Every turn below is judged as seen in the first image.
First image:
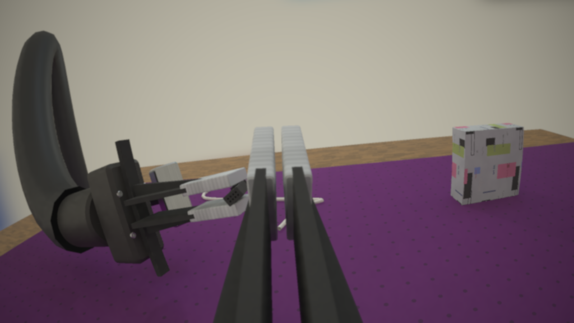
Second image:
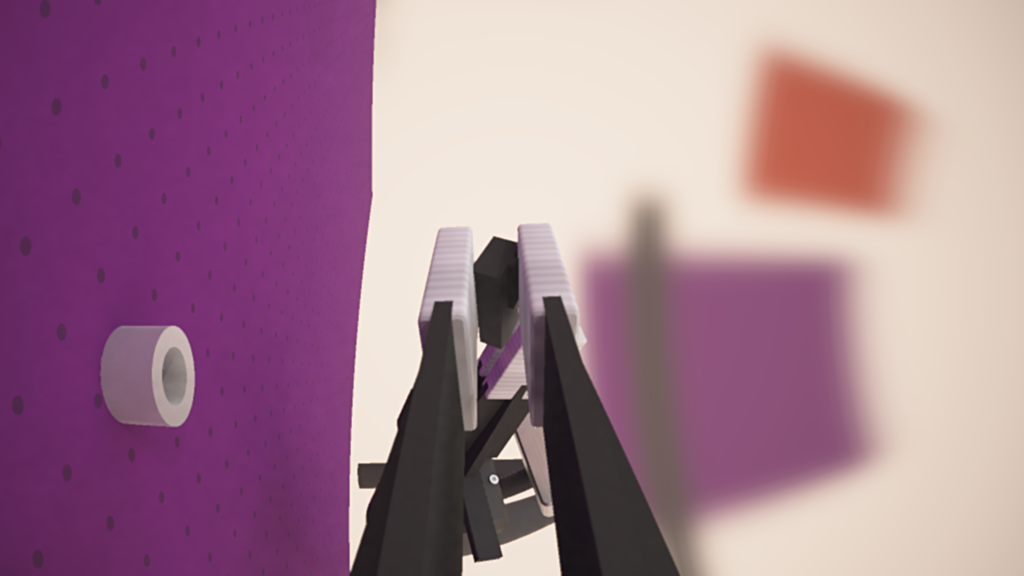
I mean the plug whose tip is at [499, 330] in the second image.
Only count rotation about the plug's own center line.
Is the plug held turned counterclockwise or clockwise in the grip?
counterclockwise
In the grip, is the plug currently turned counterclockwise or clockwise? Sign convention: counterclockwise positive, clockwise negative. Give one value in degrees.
26
